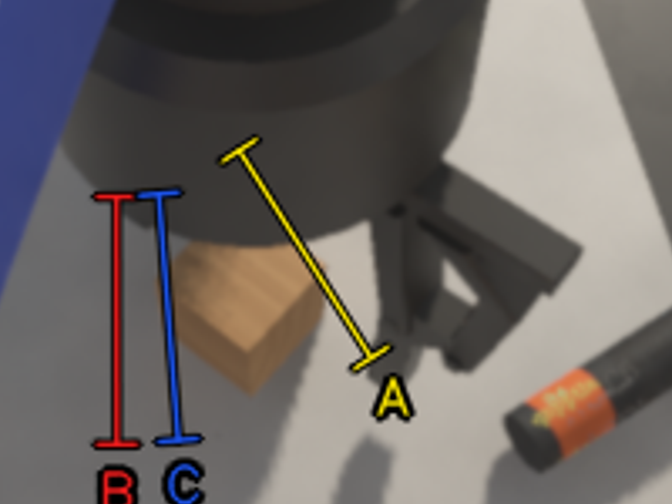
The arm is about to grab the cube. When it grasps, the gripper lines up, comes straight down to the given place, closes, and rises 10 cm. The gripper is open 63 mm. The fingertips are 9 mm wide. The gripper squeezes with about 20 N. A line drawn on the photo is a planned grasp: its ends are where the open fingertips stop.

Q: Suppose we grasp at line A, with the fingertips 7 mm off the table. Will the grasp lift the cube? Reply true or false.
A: false
